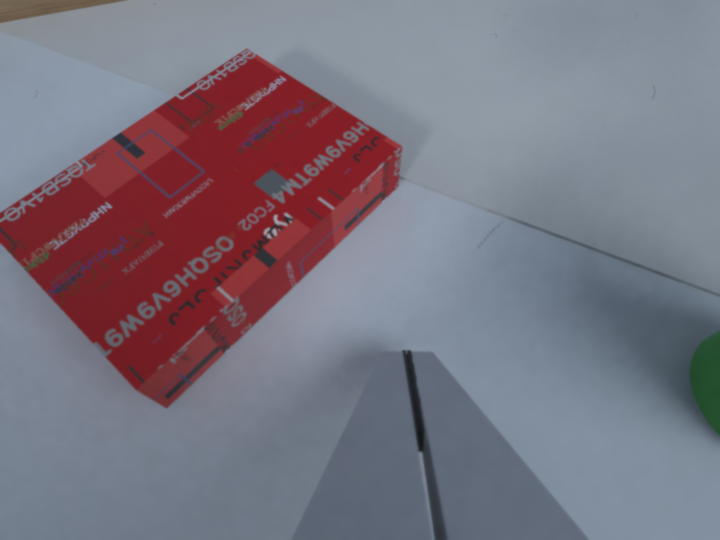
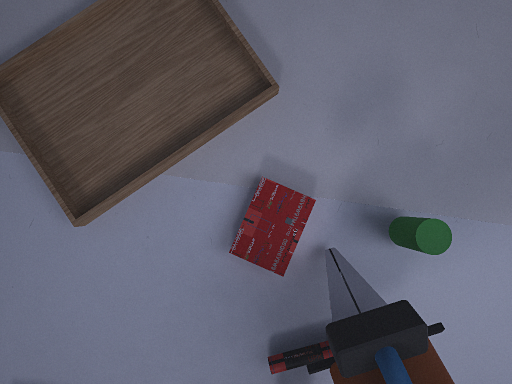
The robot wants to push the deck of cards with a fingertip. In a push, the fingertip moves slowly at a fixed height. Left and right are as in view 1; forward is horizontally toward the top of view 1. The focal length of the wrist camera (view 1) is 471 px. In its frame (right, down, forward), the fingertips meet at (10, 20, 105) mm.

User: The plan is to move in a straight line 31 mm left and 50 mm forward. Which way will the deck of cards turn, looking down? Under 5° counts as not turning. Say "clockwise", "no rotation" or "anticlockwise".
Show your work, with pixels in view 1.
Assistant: The push goes from (406, 358) to (283, 182).
In view 1, it goes mostly up.
The center of mass is at (212, 203). Projected to the push's height, it's at (214, 208).
The push's line passes right of the center of mass.
Pushing up, right of the center of mass, turns it counterclockwise.
Answer: anticlockwise

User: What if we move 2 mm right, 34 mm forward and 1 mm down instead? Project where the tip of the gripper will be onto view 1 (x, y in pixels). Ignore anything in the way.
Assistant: (407, 232)

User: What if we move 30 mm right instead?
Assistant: (541, 358)

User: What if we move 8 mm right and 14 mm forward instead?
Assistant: (438, 302)
